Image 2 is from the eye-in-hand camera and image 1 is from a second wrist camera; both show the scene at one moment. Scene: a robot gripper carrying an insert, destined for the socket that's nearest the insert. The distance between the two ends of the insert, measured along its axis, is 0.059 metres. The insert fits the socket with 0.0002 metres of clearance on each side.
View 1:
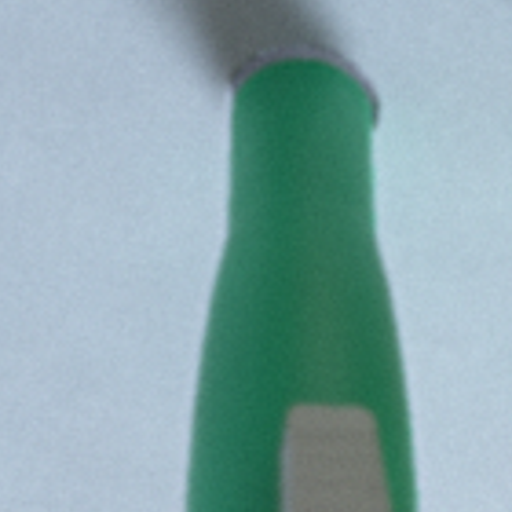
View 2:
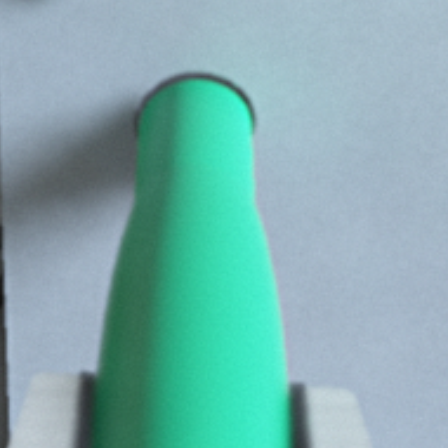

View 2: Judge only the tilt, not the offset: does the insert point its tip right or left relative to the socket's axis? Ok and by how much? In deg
right, 0.2°
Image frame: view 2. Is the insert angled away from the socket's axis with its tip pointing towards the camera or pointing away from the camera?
away
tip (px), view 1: x=301, y=110
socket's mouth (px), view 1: x=302, y=105
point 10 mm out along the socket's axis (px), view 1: x=290, y=203
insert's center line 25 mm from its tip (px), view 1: x=301, y=377
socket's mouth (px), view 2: x=194, y=122
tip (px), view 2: x=194, y=126
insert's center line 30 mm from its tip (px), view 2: x=191, y=343
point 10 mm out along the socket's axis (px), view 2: x=193, y=193
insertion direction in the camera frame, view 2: [0.12, -0.66, 0.74]
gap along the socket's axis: 0.5 mm
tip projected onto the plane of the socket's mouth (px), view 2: x=194, y=122
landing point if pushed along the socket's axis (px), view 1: x=301, y=106
